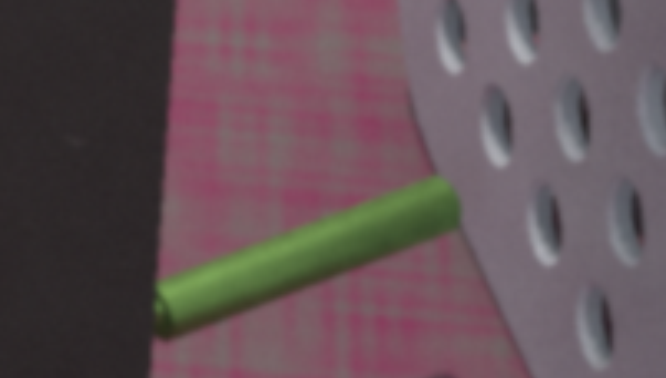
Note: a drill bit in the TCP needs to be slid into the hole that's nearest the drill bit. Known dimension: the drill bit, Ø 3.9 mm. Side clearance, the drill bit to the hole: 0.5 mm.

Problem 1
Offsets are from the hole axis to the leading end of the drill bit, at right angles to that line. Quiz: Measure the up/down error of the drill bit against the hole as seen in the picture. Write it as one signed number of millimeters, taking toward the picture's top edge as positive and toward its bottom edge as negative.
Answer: +2.0 mm

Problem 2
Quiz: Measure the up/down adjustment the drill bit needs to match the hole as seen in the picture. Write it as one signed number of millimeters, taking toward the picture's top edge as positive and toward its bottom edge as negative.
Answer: -2.0 mm

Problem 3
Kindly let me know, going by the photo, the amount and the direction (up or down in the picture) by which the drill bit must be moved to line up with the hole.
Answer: Down, 2.0 mm

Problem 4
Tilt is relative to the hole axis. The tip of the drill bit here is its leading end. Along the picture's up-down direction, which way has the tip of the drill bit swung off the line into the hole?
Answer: Upward

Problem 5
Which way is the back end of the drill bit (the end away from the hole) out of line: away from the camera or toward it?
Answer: Toward it
